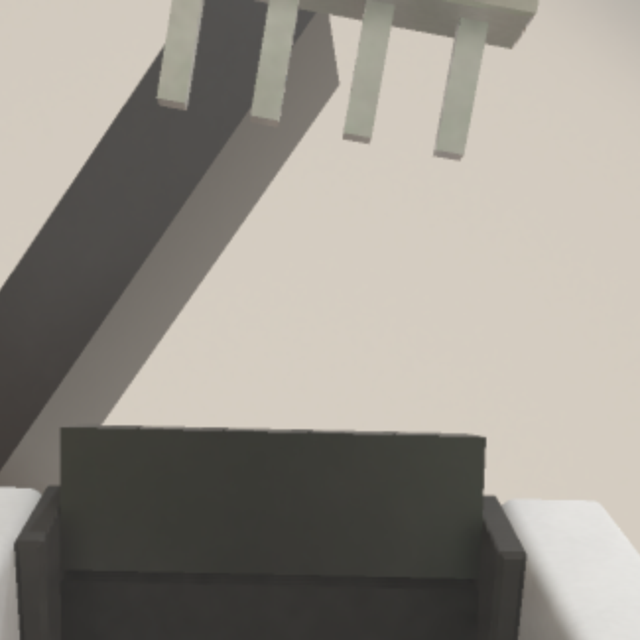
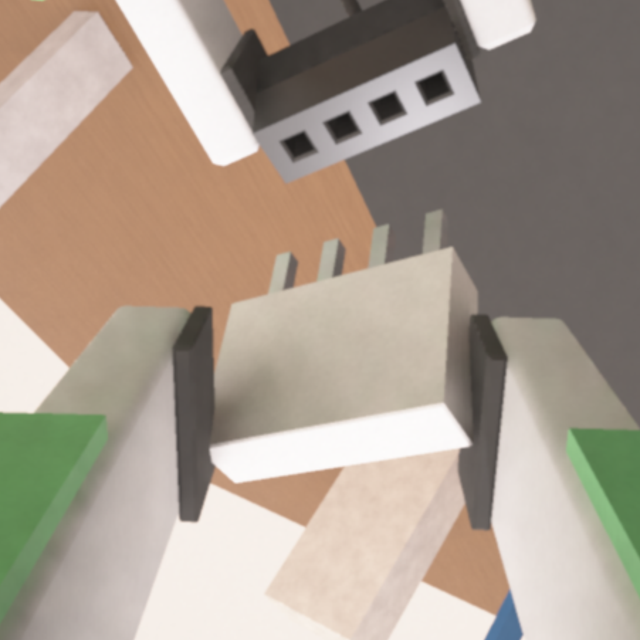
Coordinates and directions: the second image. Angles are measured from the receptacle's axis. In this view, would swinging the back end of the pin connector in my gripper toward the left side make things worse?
Yes

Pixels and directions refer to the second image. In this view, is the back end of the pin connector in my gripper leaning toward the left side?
Yes

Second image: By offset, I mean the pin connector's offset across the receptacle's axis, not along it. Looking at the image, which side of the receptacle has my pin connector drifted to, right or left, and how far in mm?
Left, 1.5 mm

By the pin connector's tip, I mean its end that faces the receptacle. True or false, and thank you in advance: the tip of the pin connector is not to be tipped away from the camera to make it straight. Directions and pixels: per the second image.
False

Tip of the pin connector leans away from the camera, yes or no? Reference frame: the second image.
No

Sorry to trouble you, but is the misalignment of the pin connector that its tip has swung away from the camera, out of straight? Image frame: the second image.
No

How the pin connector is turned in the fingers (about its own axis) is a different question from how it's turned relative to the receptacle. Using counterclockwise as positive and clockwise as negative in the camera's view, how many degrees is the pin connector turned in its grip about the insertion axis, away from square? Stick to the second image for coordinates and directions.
+28°

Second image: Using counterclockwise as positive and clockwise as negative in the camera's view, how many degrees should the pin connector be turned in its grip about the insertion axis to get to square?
-28°

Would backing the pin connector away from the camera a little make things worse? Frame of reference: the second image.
Yes

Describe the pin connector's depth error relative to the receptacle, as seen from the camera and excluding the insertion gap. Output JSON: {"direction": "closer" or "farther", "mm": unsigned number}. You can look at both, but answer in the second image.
{"direction": "farther", "mm": 3.1}

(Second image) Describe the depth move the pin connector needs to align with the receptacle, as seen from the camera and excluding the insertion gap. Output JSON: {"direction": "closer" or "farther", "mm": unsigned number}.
{"direction": "closer", "mm": 3.1}
